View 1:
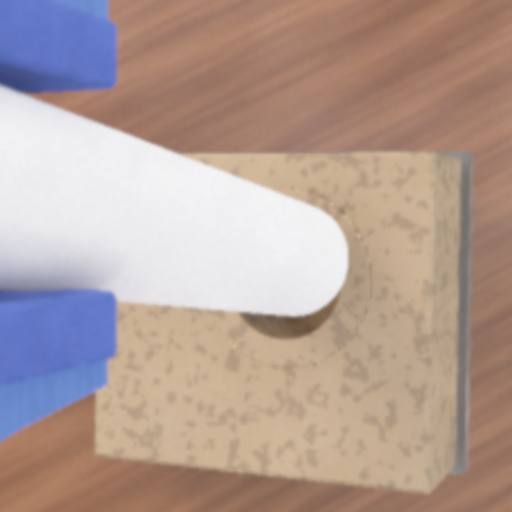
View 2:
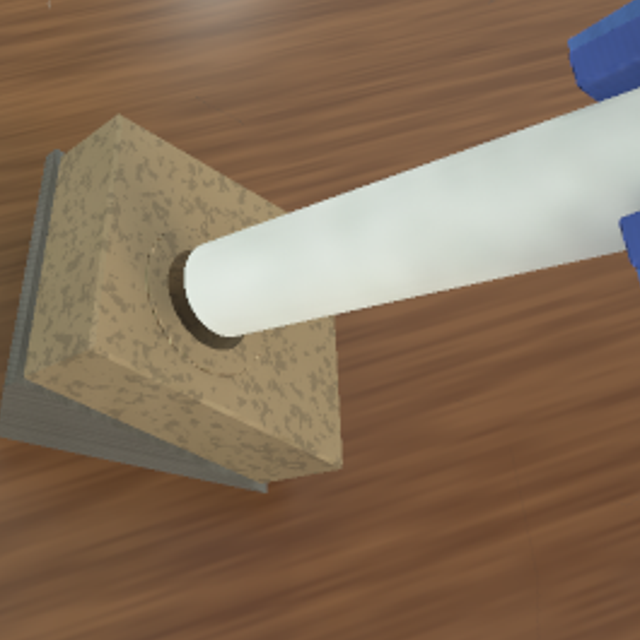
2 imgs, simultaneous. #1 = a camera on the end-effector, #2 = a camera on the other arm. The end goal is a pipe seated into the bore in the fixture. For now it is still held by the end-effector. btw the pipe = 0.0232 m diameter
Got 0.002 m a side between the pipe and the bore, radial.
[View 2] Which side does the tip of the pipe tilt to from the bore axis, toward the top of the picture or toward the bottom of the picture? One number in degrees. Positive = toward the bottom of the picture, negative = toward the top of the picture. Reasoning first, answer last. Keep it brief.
Tip at [221, 289]
50 mm back along its center line: [414, 233]
If it were straight, that would be at [411, 206]
The difference has a component of 25.9 px toward the bottom of the picture
At about 5.35 px/mm, that's 25.9 / 5.35 = 4.8 mm
Its rear end leans asin(4.8 / 50) = 6° that way, so its tip points toward the top of the picture
=> -6

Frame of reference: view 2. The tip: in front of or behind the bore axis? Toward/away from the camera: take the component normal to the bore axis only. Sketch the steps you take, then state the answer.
View 2: tip at [221, 289], bore at [208, 298]
View 1: tip at [294, 259], bore at [283, 278]
Let g be the gap along the axis, d the offset away from view 2's camera, and s the offset downward in view 2
s ≈ -1.0 mm
In view 2 it looks 3.6 mm out along the axis: 0.77 g + 0.63 d = 3.6
In view 1 it looks -3.5 mm across the axis (down is positive): 0.51 d - 0.86 s = -3.5
Solving: g = 11.7 mm, d = -8.5 mm
=> in front

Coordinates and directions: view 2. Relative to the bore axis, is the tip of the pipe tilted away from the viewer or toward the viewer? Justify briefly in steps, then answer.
Tip at [221, 289]
50 mm back along its center line: [414, 233]
If it were straight, that would be at [411, 206]
The difference has a component of 9.1 px toward the viewer
At about 2.59 px/mm, that's 9.1 / 2.59 = 3.5 mm
Its rear end leans asin(3.5 / 50) = 4° that way, so its tip points away from the viewer
=> away
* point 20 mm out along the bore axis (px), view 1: [247, 283]
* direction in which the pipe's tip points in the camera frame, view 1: [0.35, 0.12, 0.93]
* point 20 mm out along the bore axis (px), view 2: [269, 272]
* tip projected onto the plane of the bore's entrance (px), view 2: [186, 303]
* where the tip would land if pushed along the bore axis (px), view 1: [314, 257]

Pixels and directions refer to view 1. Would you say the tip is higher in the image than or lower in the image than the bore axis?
higher

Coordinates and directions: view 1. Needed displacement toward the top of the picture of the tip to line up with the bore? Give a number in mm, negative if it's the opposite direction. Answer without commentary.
-3.6
